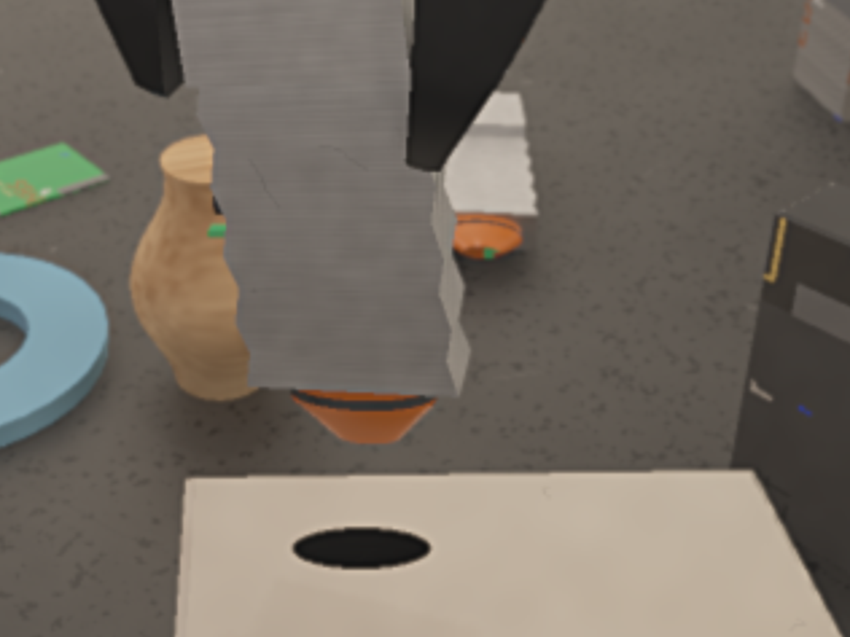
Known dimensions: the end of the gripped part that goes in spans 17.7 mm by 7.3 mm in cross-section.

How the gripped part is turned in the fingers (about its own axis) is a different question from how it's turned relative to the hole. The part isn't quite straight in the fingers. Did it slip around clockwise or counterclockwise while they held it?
It slipped around counterclockwise, 9 degrees.

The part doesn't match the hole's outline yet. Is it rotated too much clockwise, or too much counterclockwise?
It's rotated too much clockwise.

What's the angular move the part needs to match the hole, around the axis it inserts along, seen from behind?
17 degrees counterclockwise

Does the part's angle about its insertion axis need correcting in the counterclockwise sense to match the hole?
Yes.

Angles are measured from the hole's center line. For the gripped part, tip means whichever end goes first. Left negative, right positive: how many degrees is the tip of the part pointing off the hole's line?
8°

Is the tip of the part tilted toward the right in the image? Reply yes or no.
yes

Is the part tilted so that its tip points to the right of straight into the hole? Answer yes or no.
yes

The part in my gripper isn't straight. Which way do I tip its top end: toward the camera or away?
Toward the camera.

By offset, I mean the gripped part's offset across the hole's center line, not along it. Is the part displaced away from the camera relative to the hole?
No
